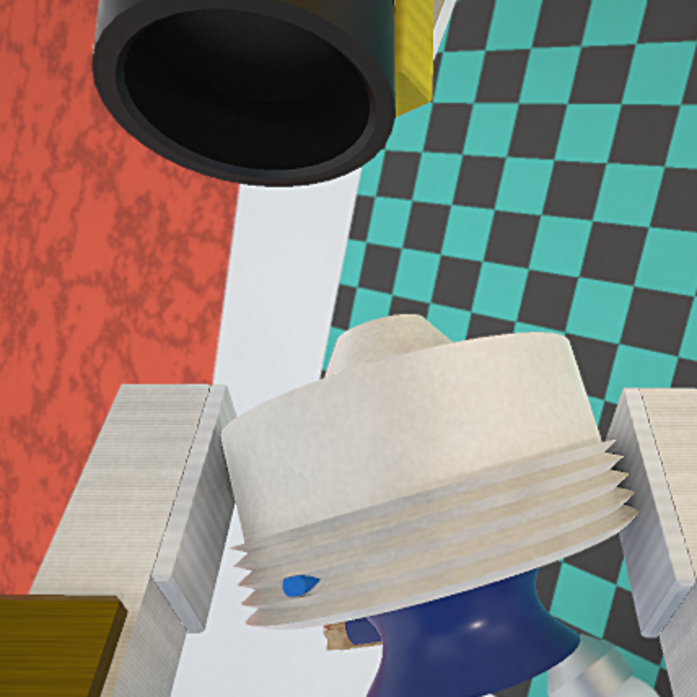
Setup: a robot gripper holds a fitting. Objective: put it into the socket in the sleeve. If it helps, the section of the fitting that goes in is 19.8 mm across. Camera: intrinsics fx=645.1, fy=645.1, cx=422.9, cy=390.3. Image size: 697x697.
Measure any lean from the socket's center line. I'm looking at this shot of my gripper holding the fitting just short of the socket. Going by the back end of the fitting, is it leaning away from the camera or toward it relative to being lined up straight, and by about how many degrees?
Away from the camera, 2°
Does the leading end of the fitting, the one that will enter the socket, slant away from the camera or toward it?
toward
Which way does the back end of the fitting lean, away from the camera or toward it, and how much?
Away from the camera, 2 degrees.
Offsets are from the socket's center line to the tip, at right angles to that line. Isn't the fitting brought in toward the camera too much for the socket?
No
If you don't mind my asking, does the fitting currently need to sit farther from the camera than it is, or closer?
closer
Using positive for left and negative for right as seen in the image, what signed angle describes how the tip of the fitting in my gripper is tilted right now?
15°
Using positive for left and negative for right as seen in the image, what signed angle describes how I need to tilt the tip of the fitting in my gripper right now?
-15°
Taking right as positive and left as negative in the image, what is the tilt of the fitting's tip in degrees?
-15°
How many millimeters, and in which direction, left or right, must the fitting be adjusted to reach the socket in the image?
15.0 mm, left
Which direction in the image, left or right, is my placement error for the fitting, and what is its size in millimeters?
Right, 15.0 mm
